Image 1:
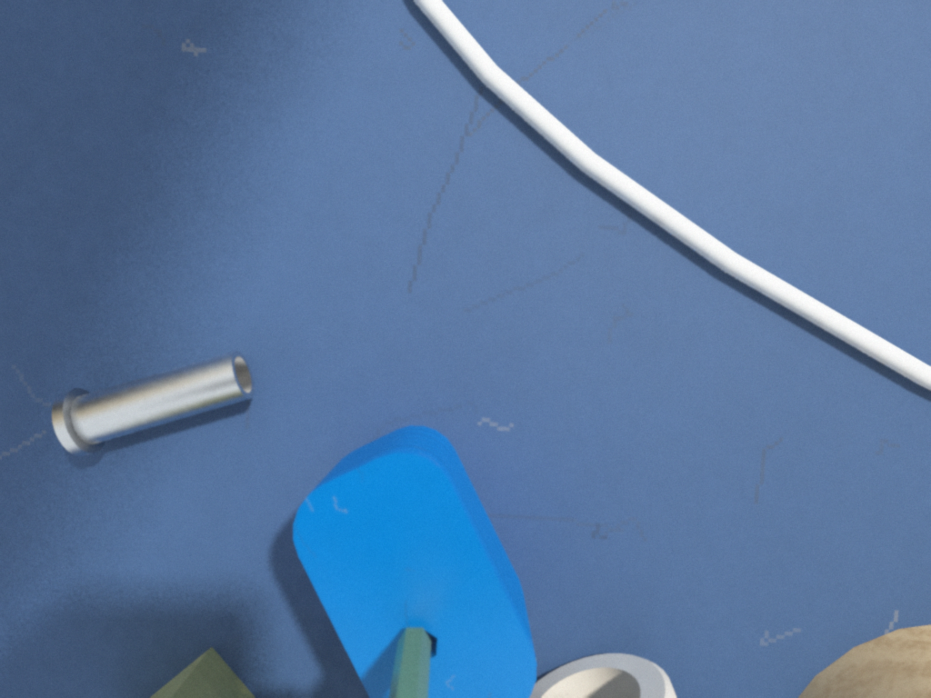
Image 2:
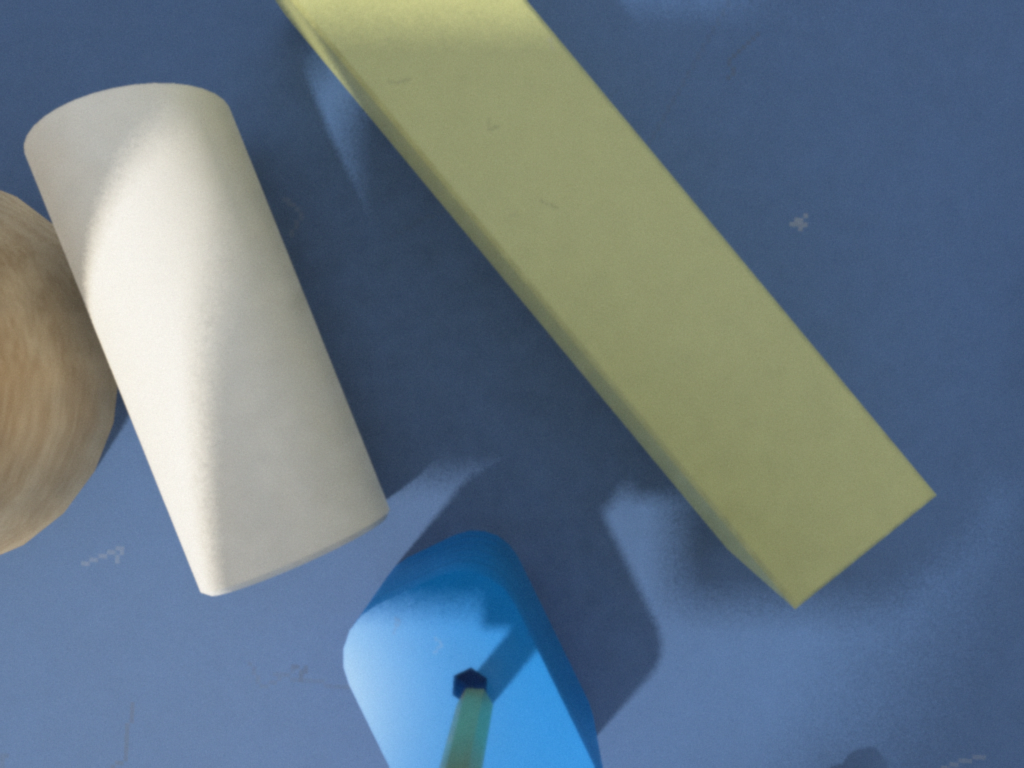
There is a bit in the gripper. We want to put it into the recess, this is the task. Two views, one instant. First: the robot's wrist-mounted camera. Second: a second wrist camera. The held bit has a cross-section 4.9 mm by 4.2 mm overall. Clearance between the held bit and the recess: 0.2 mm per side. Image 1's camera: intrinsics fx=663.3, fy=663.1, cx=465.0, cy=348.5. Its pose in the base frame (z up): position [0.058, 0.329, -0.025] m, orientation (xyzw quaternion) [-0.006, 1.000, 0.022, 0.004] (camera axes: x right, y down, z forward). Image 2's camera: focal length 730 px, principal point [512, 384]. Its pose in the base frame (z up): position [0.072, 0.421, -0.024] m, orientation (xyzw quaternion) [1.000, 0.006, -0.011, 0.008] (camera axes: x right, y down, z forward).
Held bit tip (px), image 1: [414, 640]
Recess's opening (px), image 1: [421, 645]
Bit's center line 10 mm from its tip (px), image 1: [410, 675]
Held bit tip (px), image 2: [475, 703]
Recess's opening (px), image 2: [469, 686]
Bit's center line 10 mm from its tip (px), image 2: [466, 742]
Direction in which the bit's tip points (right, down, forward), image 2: [0.06, -0.04, 1.00]
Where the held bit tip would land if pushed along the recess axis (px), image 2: [476, 698]
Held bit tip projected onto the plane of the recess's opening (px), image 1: [415, 635]
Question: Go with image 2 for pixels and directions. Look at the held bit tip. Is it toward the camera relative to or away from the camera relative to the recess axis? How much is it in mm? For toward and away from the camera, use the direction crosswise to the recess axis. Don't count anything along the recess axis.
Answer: Away, 1.4 mm
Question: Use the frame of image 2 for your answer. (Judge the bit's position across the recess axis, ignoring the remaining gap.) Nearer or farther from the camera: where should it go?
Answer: nearer
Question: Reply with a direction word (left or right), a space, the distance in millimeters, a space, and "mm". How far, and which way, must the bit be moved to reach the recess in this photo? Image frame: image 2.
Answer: left 1.1 mm
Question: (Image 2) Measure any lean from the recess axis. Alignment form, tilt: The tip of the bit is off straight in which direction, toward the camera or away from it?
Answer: The tip is off straight by 2° toward the camera.
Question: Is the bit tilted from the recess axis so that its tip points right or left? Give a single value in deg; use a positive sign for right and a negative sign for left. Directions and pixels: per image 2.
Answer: +2
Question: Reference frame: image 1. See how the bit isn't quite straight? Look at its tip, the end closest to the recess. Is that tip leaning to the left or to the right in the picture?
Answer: Left
